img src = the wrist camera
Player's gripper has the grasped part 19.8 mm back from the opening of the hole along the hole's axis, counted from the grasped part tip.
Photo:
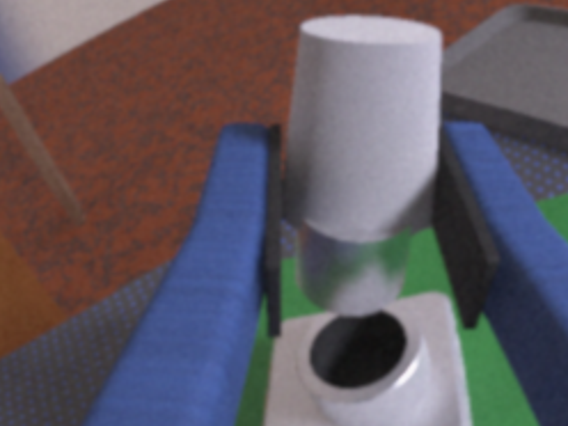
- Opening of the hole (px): (357, 346)
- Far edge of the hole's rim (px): (343, 313)

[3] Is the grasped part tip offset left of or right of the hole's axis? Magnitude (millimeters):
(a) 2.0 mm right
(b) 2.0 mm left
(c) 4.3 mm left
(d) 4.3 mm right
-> d
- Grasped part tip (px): (349, 277)
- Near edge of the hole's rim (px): (372, 384)

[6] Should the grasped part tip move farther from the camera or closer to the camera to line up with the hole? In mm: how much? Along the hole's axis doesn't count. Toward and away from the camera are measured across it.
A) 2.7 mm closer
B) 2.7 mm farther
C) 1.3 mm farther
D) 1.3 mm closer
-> A

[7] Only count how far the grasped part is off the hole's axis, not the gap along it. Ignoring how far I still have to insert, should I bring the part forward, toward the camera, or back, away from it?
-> I should bring it forward.

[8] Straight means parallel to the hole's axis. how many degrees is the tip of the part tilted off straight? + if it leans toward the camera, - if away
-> -5°

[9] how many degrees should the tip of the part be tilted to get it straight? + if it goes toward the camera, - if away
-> +5°
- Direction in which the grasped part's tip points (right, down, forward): [0.00, 0.86, 0.51]
